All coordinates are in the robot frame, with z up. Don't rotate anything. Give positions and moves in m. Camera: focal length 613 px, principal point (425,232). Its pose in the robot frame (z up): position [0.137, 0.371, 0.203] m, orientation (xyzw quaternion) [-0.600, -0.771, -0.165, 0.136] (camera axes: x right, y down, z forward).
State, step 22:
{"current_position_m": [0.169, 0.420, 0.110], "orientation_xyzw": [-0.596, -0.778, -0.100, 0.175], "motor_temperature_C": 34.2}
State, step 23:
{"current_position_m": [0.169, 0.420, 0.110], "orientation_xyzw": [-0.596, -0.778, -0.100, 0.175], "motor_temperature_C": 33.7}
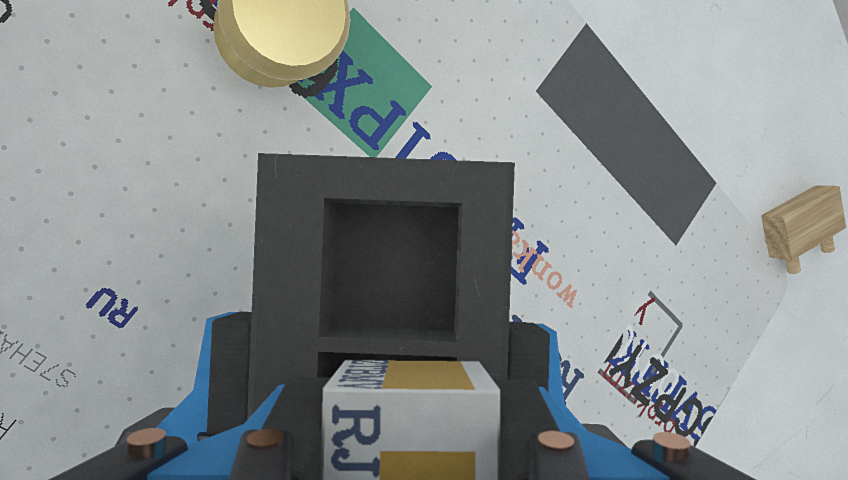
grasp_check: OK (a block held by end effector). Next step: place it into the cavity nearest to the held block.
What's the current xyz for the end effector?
[0.169, 0.420, 0.110]
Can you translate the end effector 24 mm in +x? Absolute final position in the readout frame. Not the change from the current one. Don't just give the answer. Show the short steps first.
Now at [0.169, 0.420, 0.110]
Move by [0.024, 0.000, 0.000]
x: 0.169 + 0.024 = 0.193
y: 0.420 + 0.000 = 0.420
z: 0.110 + 0.000 = 0.110
So: [0.193, 0.420, 0.110]
